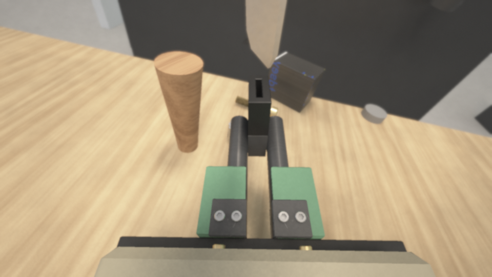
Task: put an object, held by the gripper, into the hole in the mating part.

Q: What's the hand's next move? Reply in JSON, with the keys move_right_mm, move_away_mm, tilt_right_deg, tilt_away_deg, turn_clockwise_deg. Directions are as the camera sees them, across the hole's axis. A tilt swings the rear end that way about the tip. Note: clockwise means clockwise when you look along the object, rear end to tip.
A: {"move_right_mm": 0.1, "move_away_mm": 16.5, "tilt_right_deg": 0, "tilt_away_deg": 21, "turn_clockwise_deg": 33}
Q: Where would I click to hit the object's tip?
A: (260, 57)
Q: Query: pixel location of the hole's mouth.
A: (259, 87)
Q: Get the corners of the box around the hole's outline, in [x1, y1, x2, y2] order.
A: [255, 78, 262, 97]
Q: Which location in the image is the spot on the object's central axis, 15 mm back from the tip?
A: (262, 25)
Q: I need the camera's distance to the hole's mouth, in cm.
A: 11.3 cm
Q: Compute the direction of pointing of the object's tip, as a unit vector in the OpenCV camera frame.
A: [0.03, 0.38, 0.92]
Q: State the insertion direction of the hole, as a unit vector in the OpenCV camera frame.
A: [0.00, 0.69, 0.72]
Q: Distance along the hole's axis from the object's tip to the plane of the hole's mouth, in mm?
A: 25 mm
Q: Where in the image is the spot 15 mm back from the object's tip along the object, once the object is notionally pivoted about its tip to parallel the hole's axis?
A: (262, 17)
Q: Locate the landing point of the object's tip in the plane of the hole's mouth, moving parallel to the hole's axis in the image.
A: (258, 105)
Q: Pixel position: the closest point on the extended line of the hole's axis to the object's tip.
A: (261, 41)
